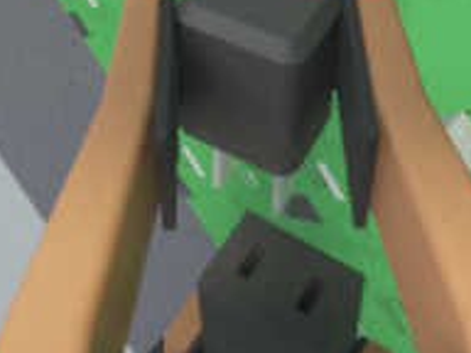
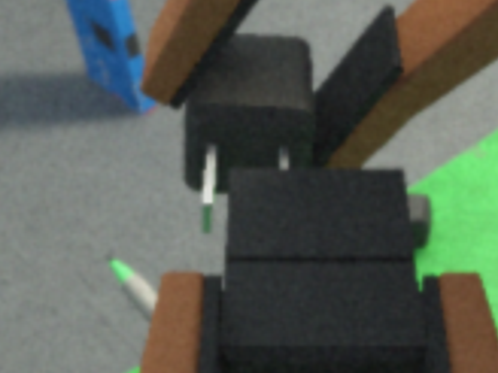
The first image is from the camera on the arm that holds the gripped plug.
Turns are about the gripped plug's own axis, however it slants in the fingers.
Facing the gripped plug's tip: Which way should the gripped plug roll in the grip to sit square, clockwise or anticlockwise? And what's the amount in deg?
30° clockwise
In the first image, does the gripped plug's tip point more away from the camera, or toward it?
Away
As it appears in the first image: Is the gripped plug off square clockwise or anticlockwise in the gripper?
Clockwise
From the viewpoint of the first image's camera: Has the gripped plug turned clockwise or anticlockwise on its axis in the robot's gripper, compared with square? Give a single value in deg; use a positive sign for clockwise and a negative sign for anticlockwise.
30
